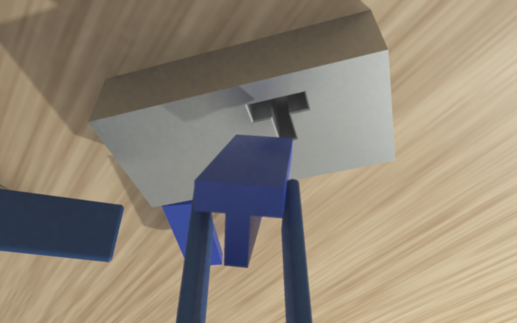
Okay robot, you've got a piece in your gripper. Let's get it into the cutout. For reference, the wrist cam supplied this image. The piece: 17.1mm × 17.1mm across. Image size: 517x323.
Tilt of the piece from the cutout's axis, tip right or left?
right
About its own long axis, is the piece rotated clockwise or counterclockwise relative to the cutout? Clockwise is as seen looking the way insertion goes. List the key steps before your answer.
Across its tip, its midline runs from (235, 161) to (291, 165)
Matched to the cutout, that would run from (236, 169) to (290, 158)
So it's rolled about 17° clockwise
So: clockwise
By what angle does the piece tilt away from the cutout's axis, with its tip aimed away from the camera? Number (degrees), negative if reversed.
33
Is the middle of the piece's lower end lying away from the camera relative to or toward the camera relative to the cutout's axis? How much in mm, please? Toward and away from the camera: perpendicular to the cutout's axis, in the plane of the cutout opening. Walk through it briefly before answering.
Tip at (263, 163), cutout at (282, 120)
Gap along the axis ≈ 12.1 mm
Pushed straight in, it lands at (262, 136)
Its miss has a component of 14.6 px away from the camera
Scale that way ≈ 2.35 px/mm
Offset = 14.6 / 2.35 = 6.2 mm
So: 6.2 mm away
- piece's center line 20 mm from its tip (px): (255, 183)
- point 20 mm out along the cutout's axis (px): (286, 167)
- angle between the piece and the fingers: 32 deg
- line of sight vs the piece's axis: 16 deg
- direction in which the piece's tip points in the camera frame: [0.12, -0.23, 0.97]
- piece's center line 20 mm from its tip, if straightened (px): (264, 217)
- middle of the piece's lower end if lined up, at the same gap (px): (284, 147)
